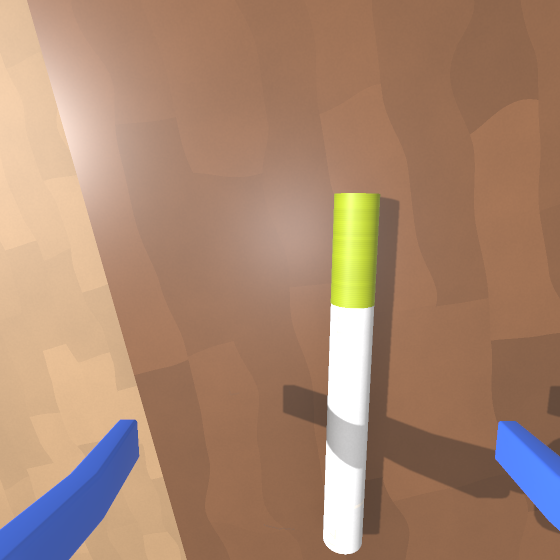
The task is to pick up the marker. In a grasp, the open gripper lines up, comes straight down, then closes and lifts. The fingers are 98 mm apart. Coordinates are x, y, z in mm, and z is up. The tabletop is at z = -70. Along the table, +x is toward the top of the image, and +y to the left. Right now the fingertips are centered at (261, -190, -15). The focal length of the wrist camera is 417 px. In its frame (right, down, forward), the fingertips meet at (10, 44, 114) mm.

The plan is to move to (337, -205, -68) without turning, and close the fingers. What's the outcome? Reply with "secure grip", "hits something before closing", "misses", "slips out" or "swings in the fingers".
misses

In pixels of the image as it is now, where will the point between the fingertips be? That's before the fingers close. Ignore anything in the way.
(348, 169)

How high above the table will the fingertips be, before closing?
2 mm

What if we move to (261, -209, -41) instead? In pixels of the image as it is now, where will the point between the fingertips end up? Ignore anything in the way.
(365, 396)

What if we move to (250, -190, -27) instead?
(313, 451)

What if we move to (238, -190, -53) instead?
(307, 438)
